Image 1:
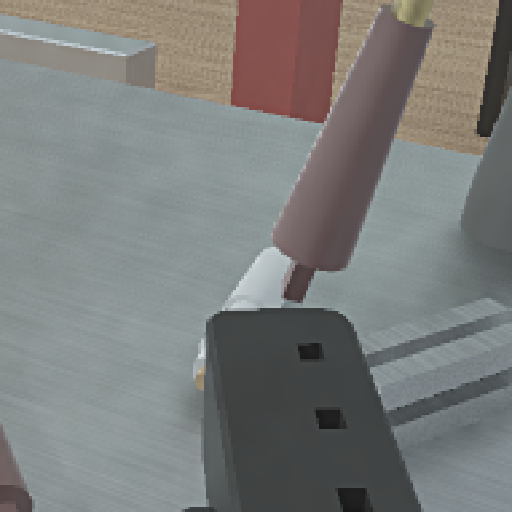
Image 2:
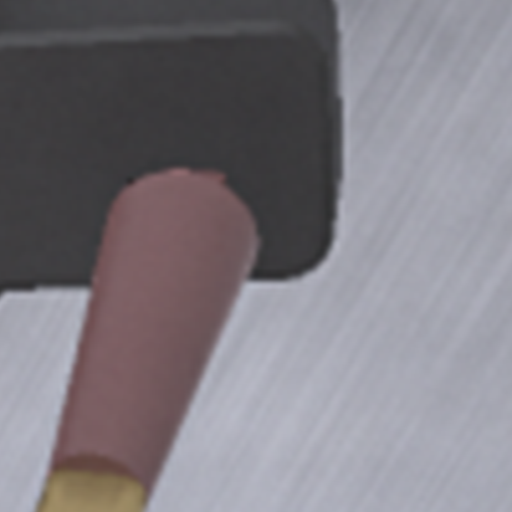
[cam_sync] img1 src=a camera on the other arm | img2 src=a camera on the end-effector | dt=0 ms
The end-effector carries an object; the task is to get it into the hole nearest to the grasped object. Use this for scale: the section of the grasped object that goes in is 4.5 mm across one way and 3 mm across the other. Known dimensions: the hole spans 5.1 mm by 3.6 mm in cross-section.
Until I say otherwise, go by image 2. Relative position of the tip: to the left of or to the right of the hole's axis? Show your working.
Tip at (198, 186), hole at (158, 198)
Gap along the axis ≈ 7.4 mm
Pushed straight in, it lands at (205, 164)
Its miss has a component of 47.0 px right
Scale that way ≈ 11.81 px/mm
Offset = 47.0 / 11.81 = 4.0 mm
So: right

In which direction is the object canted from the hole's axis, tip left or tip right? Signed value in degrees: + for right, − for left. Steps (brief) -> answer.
Tip at (198, 186)
30 mm back along its center line: (129, 393)
If it were straight, that would be at (163, 290)
The difference has a component of 34.1 px left
At about 13.89 px/mm, that's 34.1 / 13.89 = 2.5 mm
Its tail end leans asin(2.5 / 30) = 5° that way, so its tip points right
So: +5

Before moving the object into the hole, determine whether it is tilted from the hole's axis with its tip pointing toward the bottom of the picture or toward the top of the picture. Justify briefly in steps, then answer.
Tip at (198, 186)
30 mm back along its center line: (129, 393)
If it were straight, that would be at (163, 290)
The difference has a component of 110.7 px toward the bottom of the picture
At about 13.29 px/mm, that's 110.7 / 13.29 = 8.3 mm
Its tail end leans asin(8.3 / 30) = 16° that way, so its tip points toward the top of the picture
So: up

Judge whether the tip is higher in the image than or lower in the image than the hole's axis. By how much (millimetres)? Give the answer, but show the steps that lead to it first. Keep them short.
Tip at (198, 186), hole at (158, 198)
Gap along the axis ≈ 7.4 mm
Pushed straight in, it lands at (205, 164)
Its miss has a component of 36.1 px toward the top of the picture
Scale that way ≈ 11.56 px/mm
Offset = 36.1 / 11.56 = 3.1 mm
So: higher, 3.1 mm

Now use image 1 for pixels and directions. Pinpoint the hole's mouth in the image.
(311, 352)

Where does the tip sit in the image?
(291, 293)

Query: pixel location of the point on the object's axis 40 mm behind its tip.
(400, 33)

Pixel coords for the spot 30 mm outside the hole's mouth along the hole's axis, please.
(327, 153)

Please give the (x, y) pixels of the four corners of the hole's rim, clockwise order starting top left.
(296, 343), (320, 343), (326, 360), (301, 361)

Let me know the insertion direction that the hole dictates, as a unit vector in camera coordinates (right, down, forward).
[0.00, 0.87, 0.49]

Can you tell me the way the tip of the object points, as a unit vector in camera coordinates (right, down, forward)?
[-0.27, 0.79, 0.55]

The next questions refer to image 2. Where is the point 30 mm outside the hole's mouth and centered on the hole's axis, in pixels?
(118, 300)

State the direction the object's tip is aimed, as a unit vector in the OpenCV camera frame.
[0.23, -0.60, 0.77]

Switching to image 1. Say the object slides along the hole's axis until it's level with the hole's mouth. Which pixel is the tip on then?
(288, 338)
